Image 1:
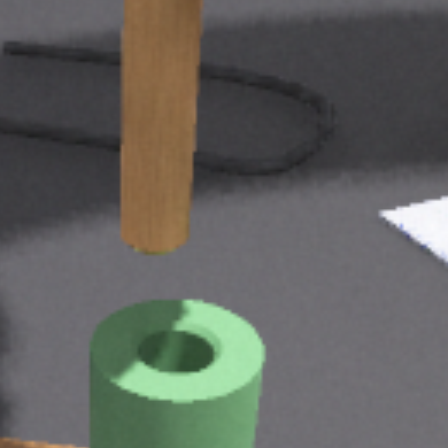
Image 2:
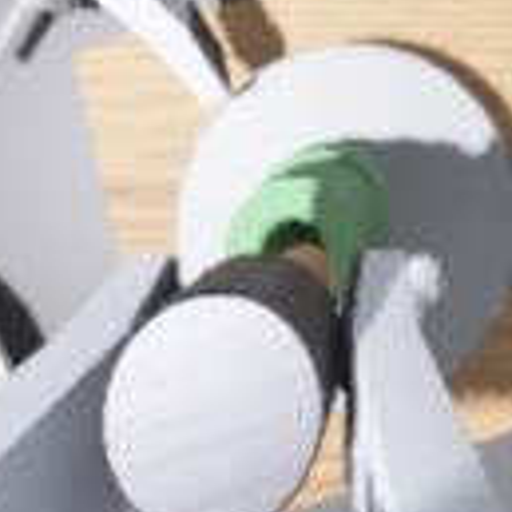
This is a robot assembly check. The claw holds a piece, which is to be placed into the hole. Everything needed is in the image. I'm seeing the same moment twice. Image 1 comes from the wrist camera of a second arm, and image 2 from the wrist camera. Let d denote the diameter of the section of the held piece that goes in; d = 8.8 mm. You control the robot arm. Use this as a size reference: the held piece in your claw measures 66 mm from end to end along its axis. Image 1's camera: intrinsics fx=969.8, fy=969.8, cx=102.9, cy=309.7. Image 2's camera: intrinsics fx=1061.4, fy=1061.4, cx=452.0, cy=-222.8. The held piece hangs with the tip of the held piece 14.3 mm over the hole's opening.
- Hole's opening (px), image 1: (176, 346)
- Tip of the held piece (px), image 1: (154, 244)
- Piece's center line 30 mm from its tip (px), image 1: (162, 10)
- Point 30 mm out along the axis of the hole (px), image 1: (188, 139)
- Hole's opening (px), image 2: (292, 252)
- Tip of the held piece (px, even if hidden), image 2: (306, 274)
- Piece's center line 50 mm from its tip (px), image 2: (245, 365)
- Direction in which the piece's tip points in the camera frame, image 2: [0.00, 0.26, 0.97]
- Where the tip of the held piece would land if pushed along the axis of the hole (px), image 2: (318, 257)
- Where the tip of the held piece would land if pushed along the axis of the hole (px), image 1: (150, 334)
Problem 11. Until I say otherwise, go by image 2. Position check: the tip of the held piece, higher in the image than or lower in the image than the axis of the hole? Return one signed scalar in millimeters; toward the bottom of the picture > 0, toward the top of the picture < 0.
+1
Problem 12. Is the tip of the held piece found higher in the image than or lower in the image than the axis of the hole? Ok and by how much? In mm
Lower, 1 mm
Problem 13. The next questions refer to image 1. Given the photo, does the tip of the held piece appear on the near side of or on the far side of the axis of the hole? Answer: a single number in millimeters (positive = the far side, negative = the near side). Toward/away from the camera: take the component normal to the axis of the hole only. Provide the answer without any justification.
+2
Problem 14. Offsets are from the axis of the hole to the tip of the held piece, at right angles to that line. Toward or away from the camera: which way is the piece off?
Away from the camera
